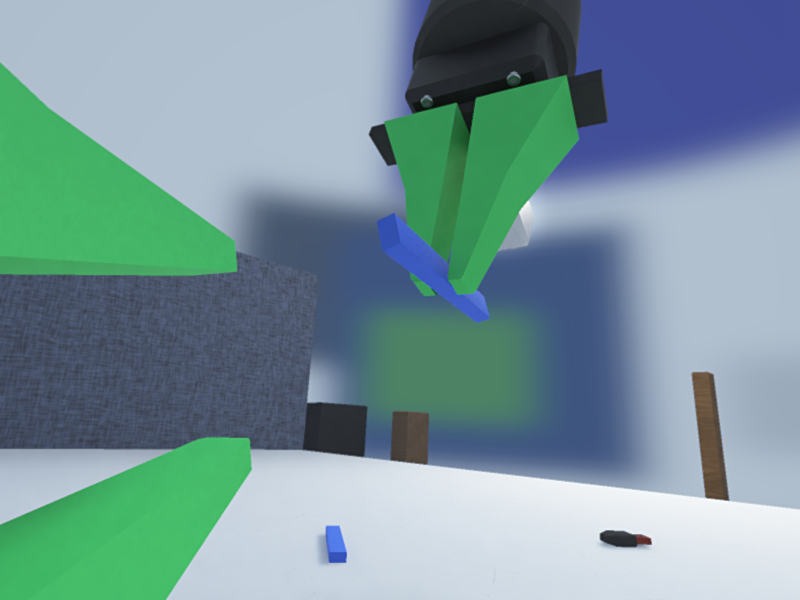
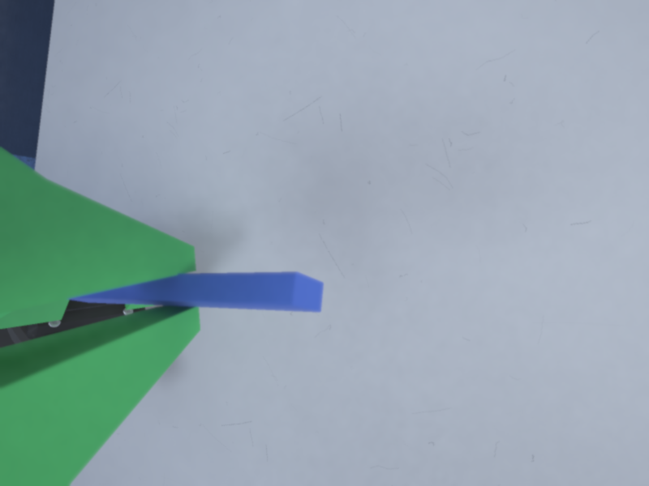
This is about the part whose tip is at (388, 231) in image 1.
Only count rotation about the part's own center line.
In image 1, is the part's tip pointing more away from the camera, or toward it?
toward
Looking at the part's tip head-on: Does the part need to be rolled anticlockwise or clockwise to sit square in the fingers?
clockwise
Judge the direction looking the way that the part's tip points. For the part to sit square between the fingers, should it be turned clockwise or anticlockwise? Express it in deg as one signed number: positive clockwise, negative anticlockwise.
-19
